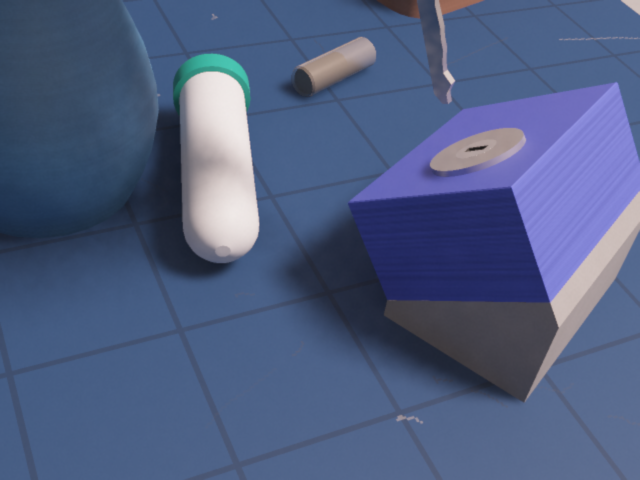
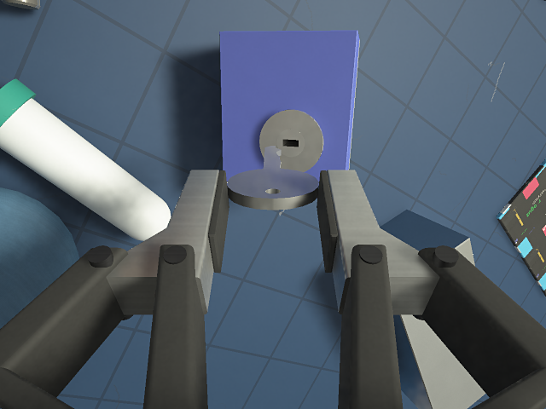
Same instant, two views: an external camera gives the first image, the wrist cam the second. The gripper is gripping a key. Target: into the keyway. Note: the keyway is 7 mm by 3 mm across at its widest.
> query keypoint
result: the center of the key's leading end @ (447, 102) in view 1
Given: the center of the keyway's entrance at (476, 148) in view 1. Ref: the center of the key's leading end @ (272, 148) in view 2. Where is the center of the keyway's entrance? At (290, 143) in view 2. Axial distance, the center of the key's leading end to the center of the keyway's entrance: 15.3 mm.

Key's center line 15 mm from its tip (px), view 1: (438, 53)
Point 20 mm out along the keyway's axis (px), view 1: (453, 84)
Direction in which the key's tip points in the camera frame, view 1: [0.23, 0.81, 0.53]
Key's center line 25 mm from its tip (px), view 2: (272, 166)
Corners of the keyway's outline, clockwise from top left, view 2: (282, 139), (298, 140), (298, 147), (282, 146)
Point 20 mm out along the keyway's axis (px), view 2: (280, 151)
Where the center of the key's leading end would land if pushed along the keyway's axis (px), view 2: (281, 142)
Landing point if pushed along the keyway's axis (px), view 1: (464, 150)

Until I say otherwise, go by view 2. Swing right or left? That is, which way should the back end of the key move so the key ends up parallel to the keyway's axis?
Left

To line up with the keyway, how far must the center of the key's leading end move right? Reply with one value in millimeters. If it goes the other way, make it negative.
4.2

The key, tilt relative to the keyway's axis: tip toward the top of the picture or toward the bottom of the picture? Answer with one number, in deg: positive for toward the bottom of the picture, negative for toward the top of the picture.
-4

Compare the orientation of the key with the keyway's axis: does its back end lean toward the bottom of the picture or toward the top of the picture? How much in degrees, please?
4 degrees down
